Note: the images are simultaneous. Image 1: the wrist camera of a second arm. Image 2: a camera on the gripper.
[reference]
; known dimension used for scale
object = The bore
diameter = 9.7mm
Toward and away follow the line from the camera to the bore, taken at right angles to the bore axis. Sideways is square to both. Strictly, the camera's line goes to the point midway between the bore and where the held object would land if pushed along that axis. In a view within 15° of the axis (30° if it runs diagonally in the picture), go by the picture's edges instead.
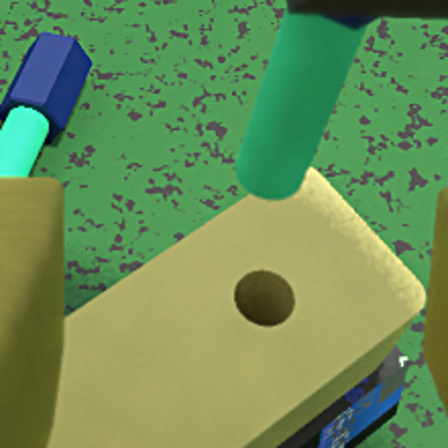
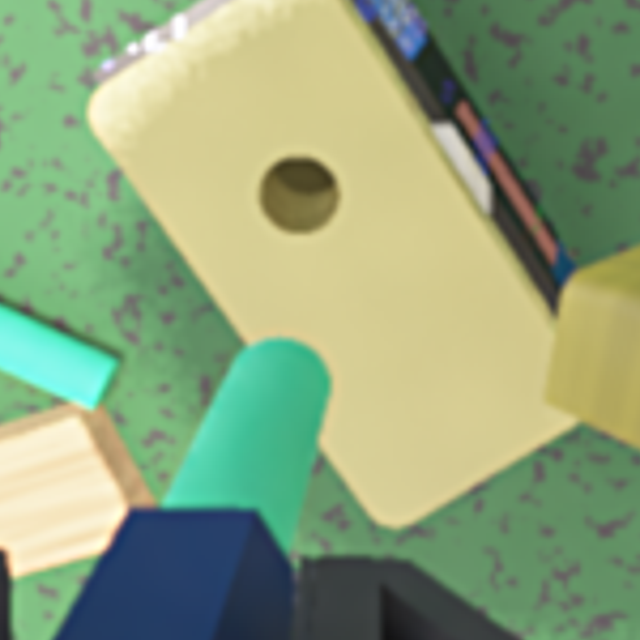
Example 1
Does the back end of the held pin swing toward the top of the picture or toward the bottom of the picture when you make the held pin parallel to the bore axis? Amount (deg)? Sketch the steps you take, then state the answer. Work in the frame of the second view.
Leading end at (281, 385)
30 mm back along its center line: (219, 547)
If it were straight, that would be at (249, 546)
The difference has a component of 0.4 px toward the bottom of the picture
At about 13.99 px/mm, that's 0.4 / 13.99 = 0.0 mm
Its back end leans asin(0.0 / 30) = 0° that way
Answer: 0 degrees

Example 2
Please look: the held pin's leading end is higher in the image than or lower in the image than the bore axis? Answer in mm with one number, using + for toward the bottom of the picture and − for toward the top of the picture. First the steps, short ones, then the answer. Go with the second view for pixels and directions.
Leading end at (281, 385), bore at (299, 195)
Gap along the axis ≈ 40.9 mm
Pushed straight in, it lands at (304, 264)
Its miss has a component of 69.0 px toward the bottom of the picture
Scale that way ≈ 8.25 px/mm
Offset = 69.0 / 8.25 = 8.4 mm
Answer: 8.4
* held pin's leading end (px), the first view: (269, 170)
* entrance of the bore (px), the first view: (264, 298)
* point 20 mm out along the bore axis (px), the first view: (294, 239)
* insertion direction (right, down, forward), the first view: [-0.14, 0.47, 0.87]
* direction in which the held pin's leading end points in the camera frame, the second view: [0.02, -0.25, 0.97]
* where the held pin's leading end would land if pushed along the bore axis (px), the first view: (212, 303)
